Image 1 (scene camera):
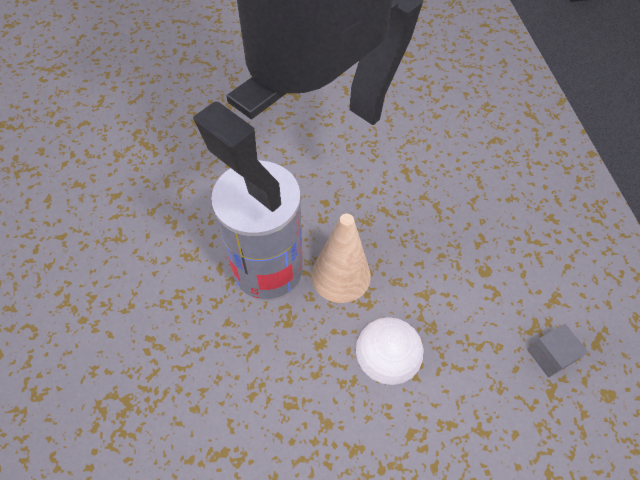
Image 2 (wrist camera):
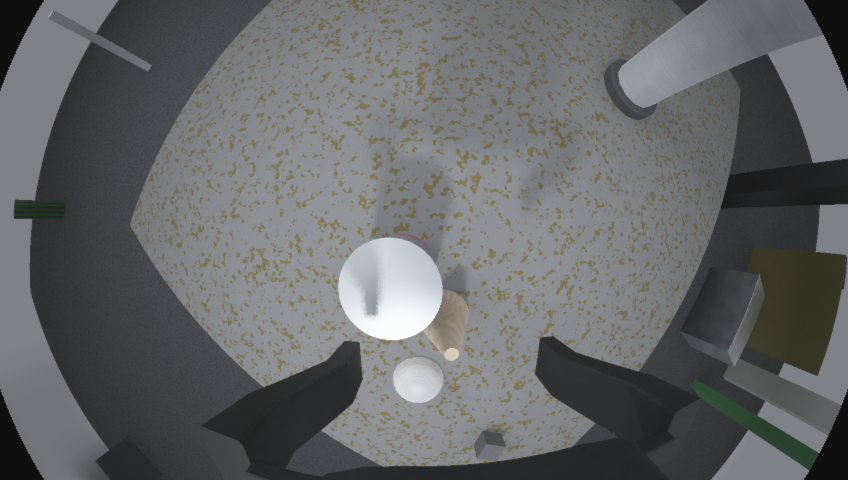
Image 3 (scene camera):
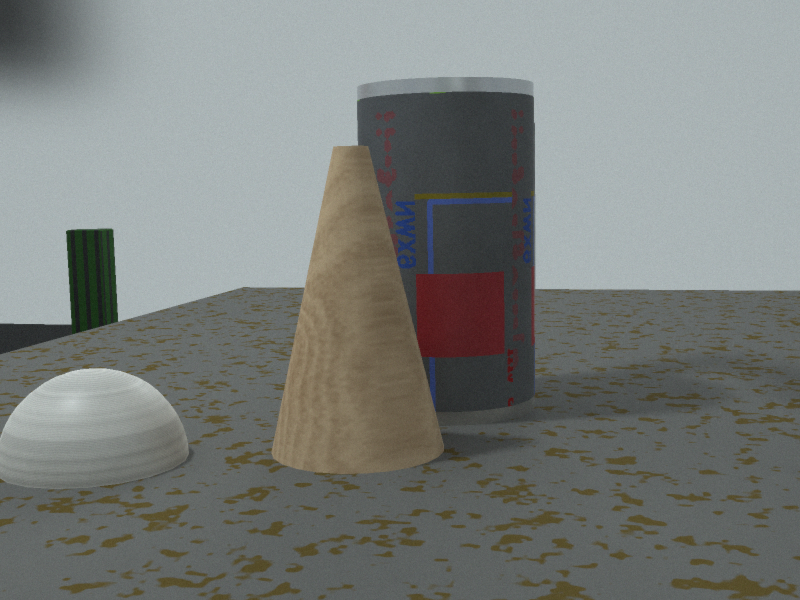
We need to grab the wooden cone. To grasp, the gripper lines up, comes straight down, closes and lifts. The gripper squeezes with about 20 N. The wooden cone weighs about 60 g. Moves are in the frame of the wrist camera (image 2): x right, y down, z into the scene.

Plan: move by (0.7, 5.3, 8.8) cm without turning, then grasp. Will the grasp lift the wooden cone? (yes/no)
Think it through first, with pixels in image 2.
Open fingertips: (393, 374) and (500, 371)
Their height above the table: 7.7 cm
Way in: clear.
Between the pads: nothing. They close 0.9 cm to the side of it.
Answer: no

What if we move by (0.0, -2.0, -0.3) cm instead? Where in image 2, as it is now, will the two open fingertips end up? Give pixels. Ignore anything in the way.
(357, 327) and (543, 323)

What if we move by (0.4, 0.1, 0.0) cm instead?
(368, 363) and (543, 357)

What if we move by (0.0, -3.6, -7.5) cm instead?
(287, 354) and (643, 338)

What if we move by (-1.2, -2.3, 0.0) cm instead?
(335, 319) and (519, 318)
